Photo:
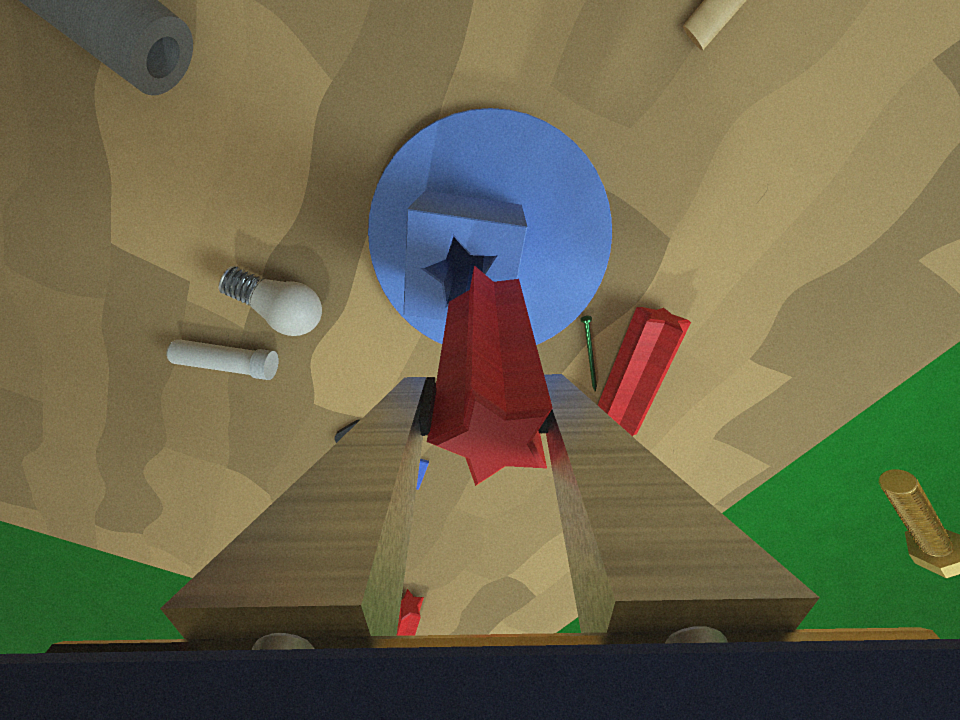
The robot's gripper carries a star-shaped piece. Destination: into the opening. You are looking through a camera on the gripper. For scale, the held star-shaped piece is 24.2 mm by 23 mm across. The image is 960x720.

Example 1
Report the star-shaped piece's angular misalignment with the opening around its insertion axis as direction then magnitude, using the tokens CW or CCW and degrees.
CCW 9
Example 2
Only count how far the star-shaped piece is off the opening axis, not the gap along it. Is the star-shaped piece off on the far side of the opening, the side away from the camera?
Yes
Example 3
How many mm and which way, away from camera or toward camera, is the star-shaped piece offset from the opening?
4.1 mm away from the camera.
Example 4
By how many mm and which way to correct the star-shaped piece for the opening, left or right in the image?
10.0 mm left
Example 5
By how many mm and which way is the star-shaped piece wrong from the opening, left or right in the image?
10.0 mm right
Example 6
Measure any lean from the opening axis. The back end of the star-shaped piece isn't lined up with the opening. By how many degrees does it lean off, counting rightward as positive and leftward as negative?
+2°
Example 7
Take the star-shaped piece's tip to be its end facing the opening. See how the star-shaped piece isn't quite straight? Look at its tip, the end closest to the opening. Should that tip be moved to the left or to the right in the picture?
Right
